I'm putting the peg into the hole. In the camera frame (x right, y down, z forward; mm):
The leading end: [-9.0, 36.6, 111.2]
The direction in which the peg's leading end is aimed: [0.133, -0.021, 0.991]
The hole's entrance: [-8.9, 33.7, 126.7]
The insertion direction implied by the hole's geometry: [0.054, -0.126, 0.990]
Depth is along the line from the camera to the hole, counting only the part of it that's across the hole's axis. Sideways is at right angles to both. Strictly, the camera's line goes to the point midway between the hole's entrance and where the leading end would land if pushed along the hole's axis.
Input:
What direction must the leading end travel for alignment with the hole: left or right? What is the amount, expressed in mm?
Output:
Left, 1.0 mm

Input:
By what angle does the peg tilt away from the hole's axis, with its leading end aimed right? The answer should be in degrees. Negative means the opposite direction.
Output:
+6

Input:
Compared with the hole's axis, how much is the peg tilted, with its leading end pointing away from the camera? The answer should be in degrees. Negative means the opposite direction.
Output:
+4
